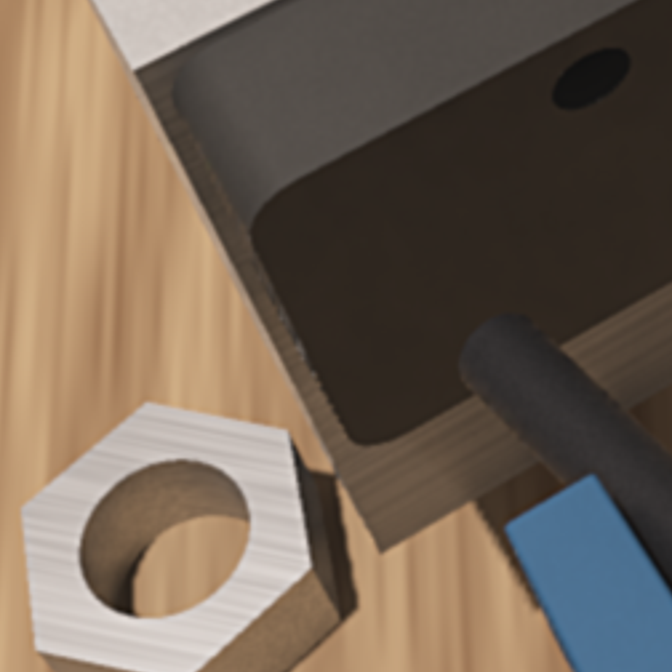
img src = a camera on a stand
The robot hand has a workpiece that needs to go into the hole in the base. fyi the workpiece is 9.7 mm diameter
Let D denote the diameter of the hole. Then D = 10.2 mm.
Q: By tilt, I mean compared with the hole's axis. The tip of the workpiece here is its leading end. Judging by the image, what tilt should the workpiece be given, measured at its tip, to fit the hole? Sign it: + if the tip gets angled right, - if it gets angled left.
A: 10.0°

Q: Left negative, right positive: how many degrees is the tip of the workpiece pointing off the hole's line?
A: -10.0°

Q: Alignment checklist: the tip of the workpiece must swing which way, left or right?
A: right

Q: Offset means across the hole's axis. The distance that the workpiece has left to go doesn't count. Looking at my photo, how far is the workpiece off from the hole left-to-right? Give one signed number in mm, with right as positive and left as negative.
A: -24.6 mm

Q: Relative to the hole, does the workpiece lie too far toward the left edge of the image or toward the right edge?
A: It lies too far toward the left edge.

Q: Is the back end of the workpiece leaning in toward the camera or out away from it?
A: toward
